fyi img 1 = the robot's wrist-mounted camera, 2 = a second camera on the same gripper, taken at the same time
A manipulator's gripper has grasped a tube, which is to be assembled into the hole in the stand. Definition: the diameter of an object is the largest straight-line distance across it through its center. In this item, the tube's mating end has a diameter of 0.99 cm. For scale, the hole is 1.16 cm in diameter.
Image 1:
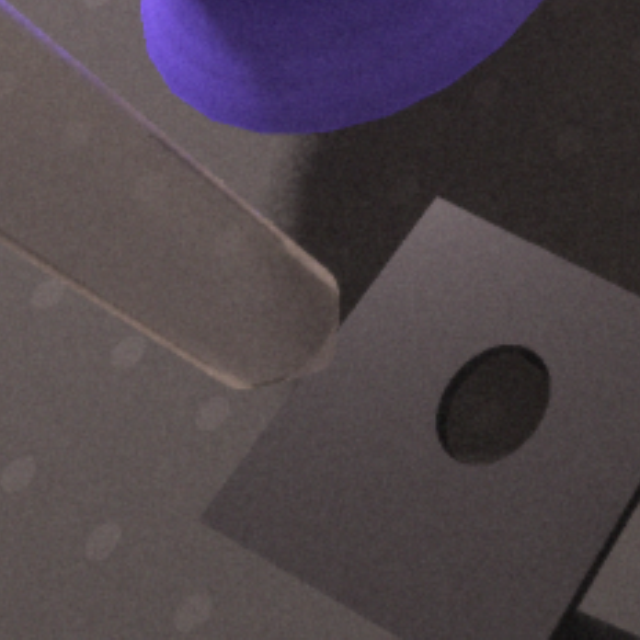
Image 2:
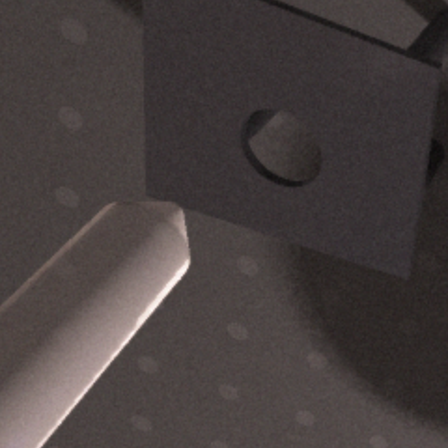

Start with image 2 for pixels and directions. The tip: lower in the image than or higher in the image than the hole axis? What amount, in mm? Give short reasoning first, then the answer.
Tip at (172, 211), hole at (281, 149)
Gap along the axis ≈ 37.6 mm
Pushed straight in, it lands at (270, 118)
Its miss has a component of 32.5 px toward the top of the picture
Scale that way ≈ 7.3 px/mm
Offset = 32.5 / 7.3 = 4.5 mm
So: Higher, 4.5 mm
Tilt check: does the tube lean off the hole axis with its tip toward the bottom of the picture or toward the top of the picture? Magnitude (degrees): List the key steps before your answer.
Tip at (172, 211)
30 mm back along its center line: (60, 331)
If it were straight, that would be at (57, 320)
The difference has a component of 12.6 px toward the bottom of the picture
At about 10.2 px/mm, that's 12.6 / 10.2 = 1.2 mm
Its tail end leans asin(1.2 / 30) = 2° that way, so its tip points toward the top of the picture
So: Up, 2°
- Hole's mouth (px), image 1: (493, 403)
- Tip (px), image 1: (319, 356)
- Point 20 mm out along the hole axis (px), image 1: (418, 354)
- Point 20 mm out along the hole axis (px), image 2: (236, 196)
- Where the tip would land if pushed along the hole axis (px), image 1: (480, 450)
